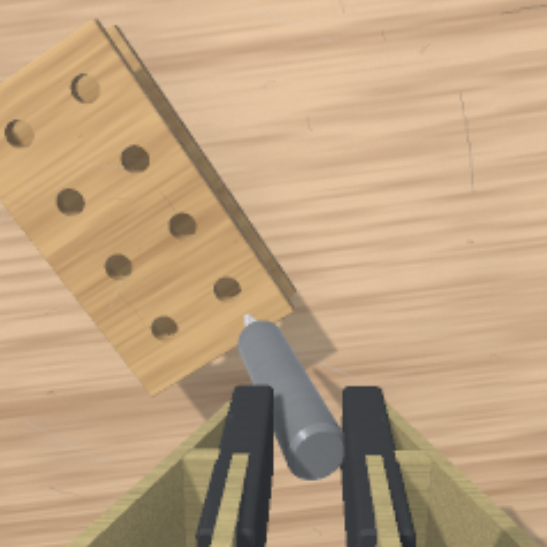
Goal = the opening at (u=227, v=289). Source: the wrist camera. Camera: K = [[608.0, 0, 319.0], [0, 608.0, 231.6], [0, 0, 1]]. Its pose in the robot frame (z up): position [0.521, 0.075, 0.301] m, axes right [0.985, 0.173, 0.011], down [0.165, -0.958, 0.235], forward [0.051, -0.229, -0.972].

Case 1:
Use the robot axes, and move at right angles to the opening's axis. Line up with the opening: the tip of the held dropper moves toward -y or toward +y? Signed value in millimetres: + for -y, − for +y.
-3.8
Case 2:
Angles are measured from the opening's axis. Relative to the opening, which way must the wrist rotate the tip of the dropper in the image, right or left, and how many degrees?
Right, 16 degrees
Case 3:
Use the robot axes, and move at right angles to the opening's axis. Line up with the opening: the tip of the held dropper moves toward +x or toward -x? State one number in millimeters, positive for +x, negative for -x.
-6.9
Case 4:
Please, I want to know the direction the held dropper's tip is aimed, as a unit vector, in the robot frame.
[-0.29, -0.03, -0.96]
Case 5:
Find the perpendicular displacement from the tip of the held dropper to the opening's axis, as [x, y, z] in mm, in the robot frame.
[-6.9, 3.8, 0.0]
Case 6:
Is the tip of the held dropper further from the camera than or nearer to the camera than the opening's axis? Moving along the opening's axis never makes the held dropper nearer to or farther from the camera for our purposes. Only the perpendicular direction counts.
further
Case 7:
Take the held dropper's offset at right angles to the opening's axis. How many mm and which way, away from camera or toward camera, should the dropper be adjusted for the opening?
2.6 mm toward the camera.
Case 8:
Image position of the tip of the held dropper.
(247, 315)
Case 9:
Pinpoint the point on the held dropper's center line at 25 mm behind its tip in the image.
(268, 356)
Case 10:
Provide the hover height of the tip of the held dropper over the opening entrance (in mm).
7.0 mm
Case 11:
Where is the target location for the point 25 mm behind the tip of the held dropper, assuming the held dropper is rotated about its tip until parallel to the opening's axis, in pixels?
(235, 356)
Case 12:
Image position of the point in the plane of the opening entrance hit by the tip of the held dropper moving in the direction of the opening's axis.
(249, 306)
